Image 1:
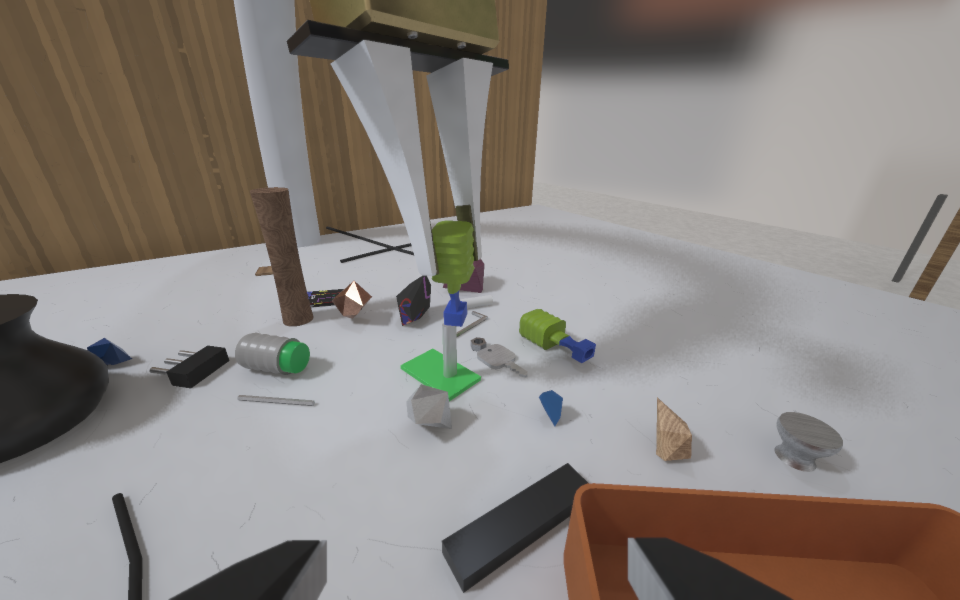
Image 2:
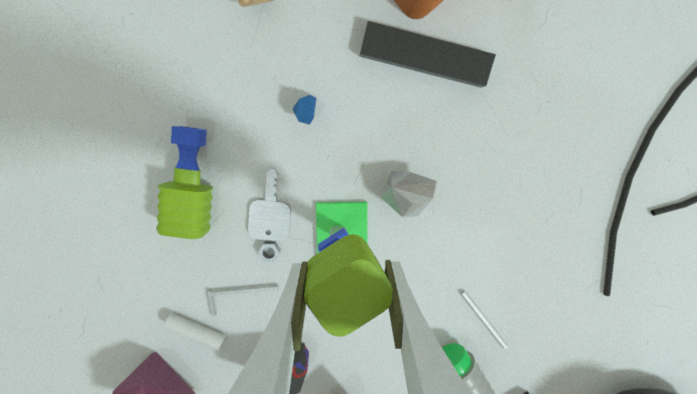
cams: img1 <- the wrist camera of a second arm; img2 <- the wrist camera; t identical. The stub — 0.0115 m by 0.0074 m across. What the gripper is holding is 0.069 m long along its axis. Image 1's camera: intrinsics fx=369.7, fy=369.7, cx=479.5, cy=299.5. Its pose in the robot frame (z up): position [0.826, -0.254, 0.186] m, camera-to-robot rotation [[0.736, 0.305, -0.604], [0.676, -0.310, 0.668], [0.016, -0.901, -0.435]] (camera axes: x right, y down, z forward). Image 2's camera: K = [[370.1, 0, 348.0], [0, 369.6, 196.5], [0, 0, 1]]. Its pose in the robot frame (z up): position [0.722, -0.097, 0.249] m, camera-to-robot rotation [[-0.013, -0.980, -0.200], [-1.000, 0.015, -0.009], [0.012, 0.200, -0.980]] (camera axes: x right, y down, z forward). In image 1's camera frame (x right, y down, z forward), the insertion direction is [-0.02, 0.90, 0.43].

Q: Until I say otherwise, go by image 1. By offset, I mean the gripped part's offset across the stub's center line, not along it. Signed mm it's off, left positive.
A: -5.0 mm
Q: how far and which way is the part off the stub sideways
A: 5.0 mm right
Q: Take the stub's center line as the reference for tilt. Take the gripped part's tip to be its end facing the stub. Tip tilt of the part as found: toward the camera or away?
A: As found, the tip is tilted 5.4° away from the camera.
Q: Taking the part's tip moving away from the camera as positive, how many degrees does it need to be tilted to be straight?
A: -5.4°
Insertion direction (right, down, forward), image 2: [-0.01, -0.20, 0.98]
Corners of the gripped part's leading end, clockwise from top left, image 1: (450, 312), (467, 313), (462, 327), (443, 325)
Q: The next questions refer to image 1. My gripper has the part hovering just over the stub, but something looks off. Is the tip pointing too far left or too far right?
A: Too far right.
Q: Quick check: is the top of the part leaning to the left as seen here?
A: Yes.
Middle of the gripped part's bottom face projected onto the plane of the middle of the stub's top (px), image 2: (337, 241)
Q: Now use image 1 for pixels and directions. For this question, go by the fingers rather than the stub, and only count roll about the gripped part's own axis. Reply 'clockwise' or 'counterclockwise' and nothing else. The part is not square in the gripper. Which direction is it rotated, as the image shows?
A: counterclockwise
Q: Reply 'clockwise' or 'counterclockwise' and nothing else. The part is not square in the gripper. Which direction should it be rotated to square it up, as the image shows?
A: clockwise
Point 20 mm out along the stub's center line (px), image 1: (448, 299)
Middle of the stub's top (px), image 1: (449, 323)
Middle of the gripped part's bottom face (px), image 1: (456, 319)
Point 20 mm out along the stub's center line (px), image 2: (336, 268)
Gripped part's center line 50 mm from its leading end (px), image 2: (345, 279)
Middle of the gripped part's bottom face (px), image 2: (337, 245)
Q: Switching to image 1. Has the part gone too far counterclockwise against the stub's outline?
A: Yes
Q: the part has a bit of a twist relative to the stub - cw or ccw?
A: ccw
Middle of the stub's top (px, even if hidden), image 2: (337, 254)
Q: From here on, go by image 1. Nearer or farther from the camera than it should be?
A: nearer
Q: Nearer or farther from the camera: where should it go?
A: farther
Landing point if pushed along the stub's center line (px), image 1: (456, 327)
